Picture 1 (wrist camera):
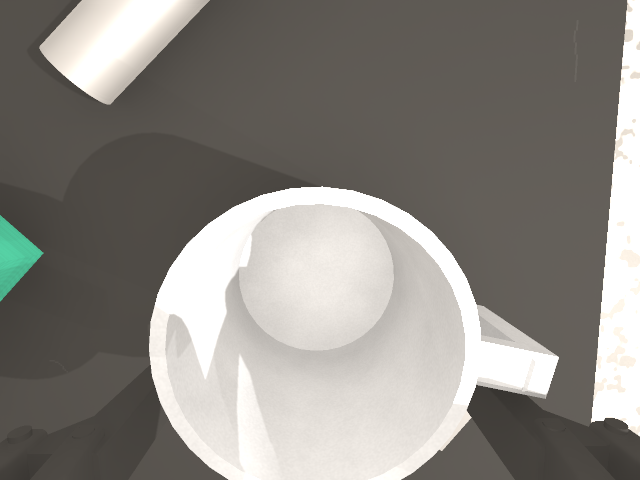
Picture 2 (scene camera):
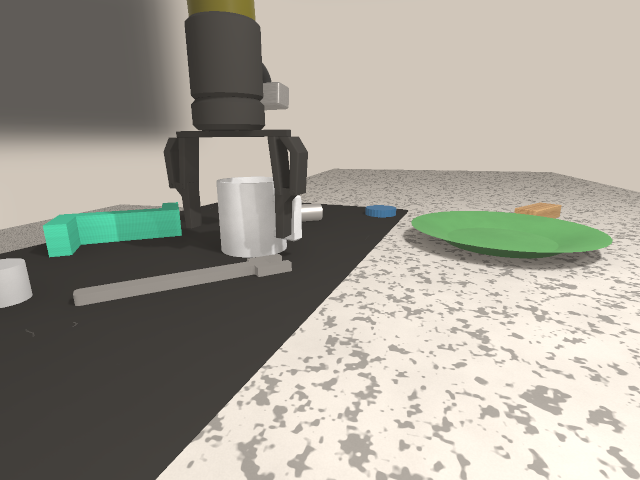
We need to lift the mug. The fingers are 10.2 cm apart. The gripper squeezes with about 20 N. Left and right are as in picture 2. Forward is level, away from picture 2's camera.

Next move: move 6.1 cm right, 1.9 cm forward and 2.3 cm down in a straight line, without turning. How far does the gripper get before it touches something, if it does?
About 0.4 cm
